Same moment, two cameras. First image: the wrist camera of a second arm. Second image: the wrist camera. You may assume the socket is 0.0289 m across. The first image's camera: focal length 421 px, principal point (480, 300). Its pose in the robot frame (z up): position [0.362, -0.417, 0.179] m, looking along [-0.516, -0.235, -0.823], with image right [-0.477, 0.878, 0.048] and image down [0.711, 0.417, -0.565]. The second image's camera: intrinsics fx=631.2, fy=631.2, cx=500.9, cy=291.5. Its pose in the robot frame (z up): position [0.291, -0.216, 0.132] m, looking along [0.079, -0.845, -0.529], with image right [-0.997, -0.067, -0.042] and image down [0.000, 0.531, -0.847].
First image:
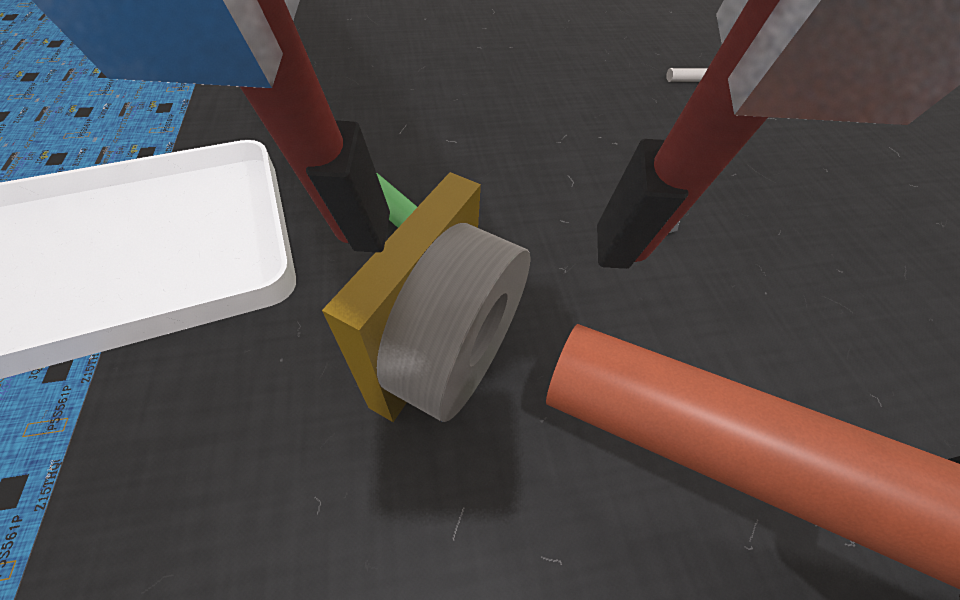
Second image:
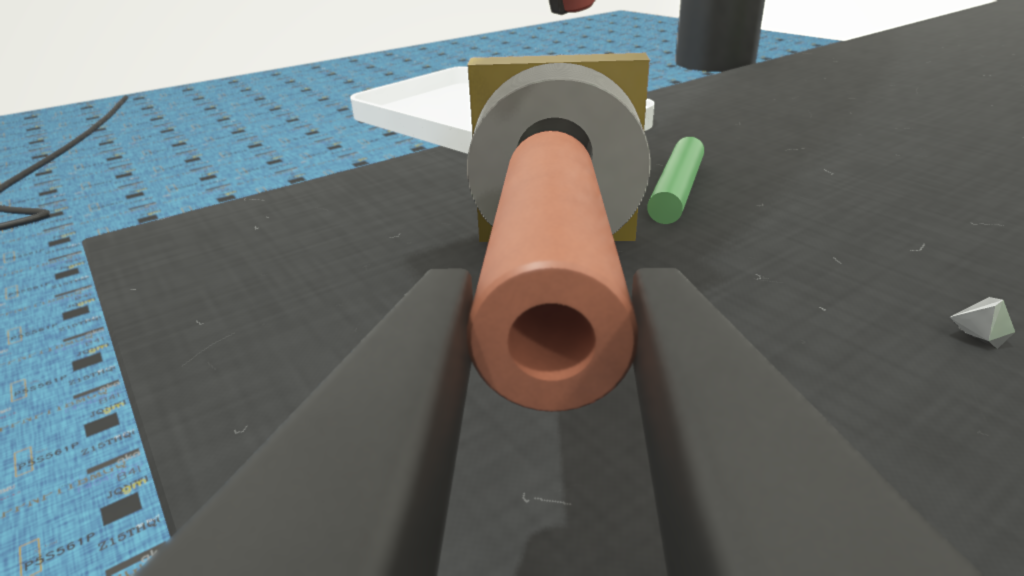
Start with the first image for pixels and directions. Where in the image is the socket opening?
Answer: (489, 329)

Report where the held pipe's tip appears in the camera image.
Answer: (563, 364)

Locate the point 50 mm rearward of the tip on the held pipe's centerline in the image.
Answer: (725, 430)

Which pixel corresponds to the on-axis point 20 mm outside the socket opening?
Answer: (540, 354)

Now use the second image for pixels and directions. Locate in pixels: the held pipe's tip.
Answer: (550, 174)

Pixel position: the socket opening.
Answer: (554, 155)

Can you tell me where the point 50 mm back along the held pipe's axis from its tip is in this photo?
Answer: (550, 219)

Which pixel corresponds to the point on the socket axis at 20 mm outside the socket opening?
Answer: (554, 175)

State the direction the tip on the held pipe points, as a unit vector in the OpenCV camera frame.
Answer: [0.07, -0.41, 0.91]

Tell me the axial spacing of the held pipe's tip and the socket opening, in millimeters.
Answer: 28.3 mm

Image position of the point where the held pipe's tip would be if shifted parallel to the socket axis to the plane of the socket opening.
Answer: (550, 146)

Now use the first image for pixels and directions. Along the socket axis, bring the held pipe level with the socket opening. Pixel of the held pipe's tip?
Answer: (488, 327)

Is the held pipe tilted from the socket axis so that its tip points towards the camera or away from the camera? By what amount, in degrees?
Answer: away, 6.9°

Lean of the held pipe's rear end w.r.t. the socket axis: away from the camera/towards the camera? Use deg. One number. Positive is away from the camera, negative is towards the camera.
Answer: -6.9

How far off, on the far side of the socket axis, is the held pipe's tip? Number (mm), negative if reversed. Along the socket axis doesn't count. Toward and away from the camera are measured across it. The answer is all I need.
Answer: -3.9

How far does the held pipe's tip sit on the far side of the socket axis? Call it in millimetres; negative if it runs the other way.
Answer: -3.9

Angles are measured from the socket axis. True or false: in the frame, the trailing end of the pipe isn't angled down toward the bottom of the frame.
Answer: True

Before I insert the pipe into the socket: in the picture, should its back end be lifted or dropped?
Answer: Dropped

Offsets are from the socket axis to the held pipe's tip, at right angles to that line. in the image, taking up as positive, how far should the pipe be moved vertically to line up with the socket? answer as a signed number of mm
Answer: -0.6 mm

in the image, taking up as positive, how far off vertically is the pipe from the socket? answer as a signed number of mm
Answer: +0.6 mm
